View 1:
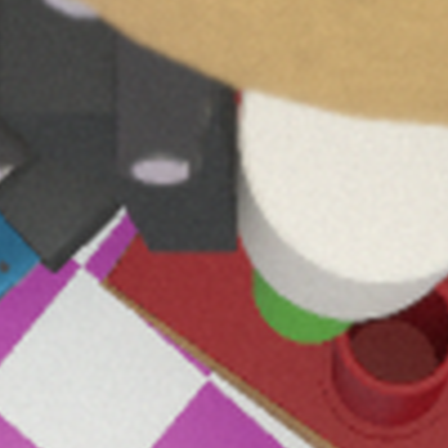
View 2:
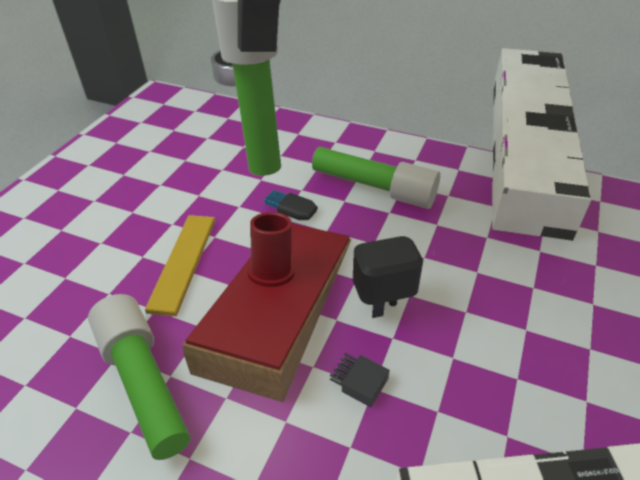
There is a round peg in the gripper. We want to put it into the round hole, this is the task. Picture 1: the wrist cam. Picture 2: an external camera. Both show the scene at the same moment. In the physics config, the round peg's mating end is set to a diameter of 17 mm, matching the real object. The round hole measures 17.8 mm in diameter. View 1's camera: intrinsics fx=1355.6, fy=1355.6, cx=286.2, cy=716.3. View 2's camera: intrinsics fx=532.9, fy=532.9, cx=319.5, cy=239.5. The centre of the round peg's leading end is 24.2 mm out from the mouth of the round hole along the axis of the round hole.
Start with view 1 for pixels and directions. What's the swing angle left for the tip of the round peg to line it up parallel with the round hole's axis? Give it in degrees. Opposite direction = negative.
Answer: -3.9
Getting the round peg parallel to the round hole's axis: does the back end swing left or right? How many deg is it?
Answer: left, 3.9°
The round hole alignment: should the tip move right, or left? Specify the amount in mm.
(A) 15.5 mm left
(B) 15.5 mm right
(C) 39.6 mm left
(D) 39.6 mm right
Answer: B
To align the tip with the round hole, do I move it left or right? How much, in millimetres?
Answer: right, 15.5 mm
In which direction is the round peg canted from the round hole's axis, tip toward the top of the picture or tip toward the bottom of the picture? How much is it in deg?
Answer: up, 7.2°
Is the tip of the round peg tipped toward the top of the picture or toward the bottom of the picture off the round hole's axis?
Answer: up
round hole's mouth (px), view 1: (401, 328)
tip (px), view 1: (309, 284)
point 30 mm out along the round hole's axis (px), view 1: (417, 276)
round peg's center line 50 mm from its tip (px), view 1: (343, 214)
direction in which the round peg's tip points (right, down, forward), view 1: [-0.06, -0.16, 0.99]
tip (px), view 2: (265, 167)
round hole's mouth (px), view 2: (270, 222)
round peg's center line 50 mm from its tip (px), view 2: (252, 73)
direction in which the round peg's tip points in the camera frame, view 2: [0.05, 0.78, 0.63]
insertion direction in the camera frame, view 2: [-0.05, 0.84, 0.54]
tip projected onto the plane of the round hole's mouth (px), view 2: (265, 207)
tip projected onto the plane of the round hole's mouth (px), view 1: (308, 325)
